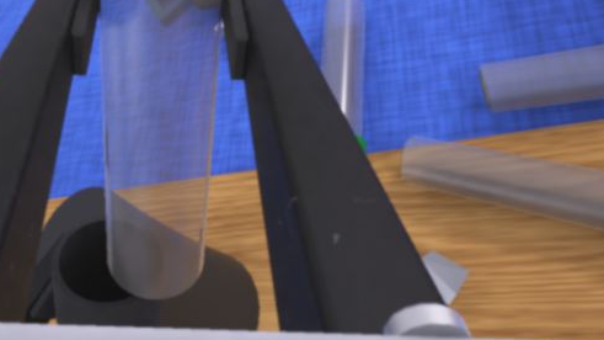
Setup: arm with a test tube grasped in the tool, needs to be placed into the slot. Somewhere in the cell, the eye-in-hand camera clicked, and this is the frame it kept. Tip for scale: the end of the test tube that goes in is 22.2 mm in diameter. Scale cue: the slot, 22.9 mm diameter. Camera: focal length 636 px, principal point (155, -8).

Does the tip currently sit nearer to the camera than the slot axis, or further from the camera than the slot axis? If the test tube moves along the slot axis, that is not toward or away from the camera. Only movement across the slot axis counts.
nearer

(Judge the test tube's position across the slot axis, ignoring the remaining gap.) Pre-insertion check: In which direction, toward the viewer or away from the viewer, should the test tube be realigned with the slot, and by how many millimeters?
Away from the viewer, 2 mm

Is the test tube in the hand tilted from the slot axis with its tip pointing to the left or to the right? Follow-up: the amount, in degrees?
0°

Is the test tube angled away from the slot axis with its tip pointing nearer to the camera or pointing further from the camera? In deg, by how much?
0°
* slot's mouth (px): (107, 258)
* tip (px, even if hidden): (155, 258)
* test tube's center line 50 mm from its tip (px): (159, 86)
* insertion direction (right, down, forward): [-0.02, 0.87, 0.49]
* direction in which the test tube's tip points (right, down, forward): [-0.01, 0.87, 0.49]
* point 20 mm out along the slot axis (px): (105, 197)
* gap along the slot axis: 2 mm
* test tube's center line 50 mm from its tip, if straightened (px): (160, 85)
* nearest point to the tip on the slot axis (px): (107, 253)
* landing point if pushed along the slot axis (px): (155, 264)
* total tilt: 0°
